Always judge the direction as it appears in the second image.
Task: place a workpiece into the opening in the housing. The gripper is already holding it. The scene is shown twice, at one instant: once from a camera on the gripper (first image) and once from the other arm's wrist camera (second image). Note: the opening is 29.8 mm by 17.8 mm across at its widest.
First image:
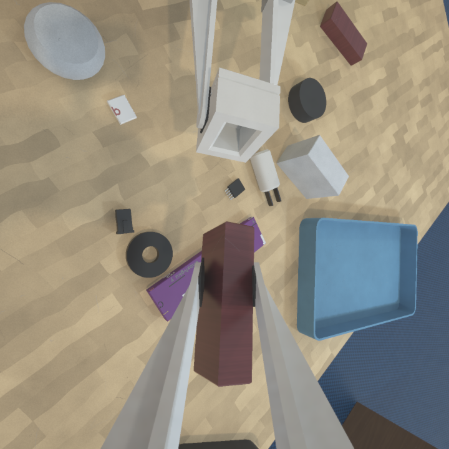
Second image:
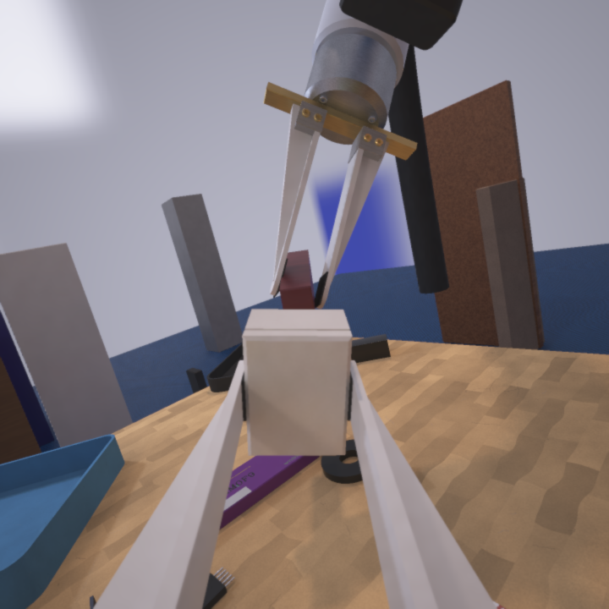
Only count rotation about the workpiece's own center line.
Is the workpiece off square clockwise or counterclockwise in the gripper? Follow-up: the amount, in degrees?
Counterclockwise, 27°

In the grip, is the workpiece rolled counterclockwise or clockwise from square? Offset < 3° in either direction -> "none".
Counterclockwise
